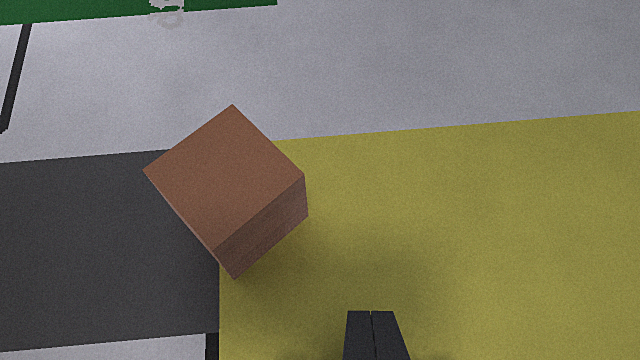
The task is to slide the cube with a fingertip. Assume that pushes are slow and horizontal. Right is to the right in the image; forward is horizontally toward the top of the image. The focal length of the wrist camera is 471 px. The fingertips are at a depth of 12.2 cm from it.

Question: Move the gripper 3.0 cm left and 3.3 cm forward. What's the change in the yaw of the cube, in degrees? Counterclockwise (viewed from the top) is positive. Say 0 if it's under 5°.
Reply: 0
